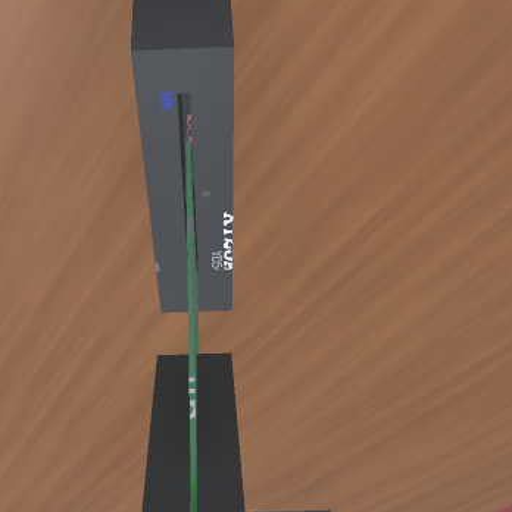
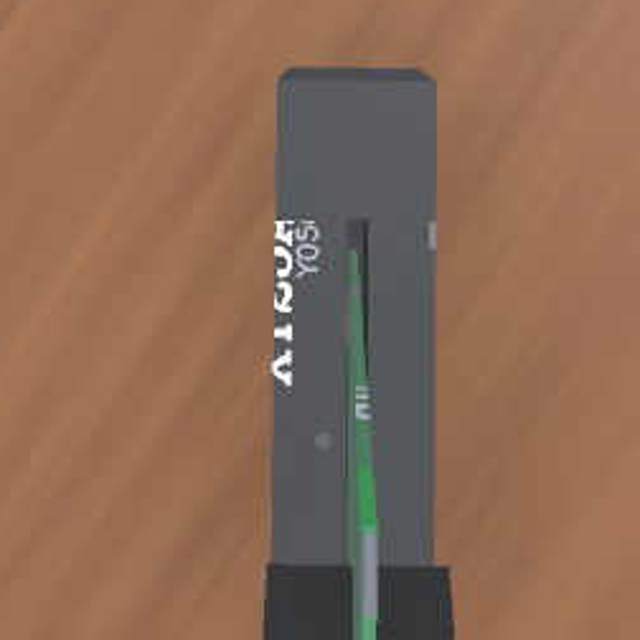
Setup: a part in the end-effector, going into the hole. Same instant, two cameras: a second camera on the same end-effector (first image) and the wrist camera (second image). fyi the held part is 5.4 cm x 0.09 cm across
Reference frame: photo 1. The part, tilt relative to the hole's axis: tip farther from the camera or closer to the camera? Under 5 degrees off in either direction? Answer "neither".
neither

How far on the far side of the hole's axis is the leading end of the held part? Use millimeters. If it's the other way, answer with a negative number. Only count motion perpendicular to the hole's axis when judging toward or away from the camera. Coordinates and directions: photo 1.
0
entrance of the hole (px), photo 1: (188, 193)
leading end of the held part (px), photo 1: (192, 233)
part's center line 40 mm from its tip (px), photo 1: (195, 375)
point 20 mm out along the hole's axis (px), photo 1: (189, 254)
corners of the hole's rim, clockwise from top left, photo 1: (176, 93), (189, 93), (198, 270), (188, 271)
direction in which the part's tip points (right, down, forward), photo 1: [-0.02, -0.85, 0.53]
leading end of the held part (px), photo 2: (351, 481)
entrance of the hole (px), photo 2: (356, 440)
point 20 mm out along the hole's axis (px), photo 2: (358, 497)
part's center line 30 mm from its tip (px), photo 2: (353, 592)
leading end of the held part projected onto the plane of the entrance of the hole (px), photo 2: (350, 443)
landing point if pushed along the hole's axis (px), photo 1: (191, 192)
